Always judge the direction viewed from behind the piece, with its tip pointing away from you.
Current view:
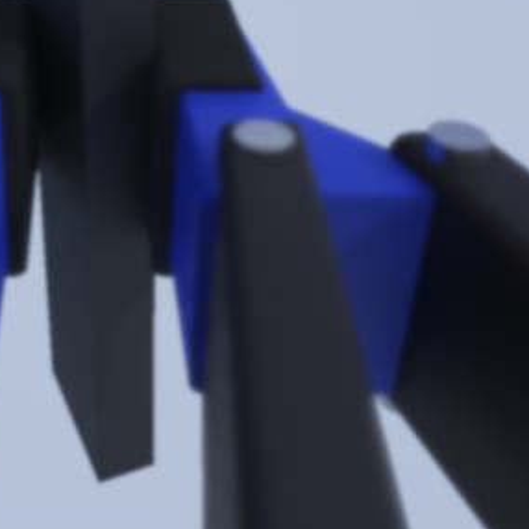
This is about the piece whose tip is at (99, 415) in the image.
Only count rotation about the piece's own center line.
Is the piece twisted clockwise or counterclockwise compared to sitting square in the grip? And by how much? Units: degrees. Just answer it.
Counterclockwise, 19.4°

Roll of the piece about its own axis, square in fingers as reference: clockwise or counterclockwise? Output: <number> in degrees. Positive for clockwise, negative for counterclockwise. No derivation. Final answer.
-19.4

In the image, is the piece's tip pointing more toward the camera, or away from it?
Away
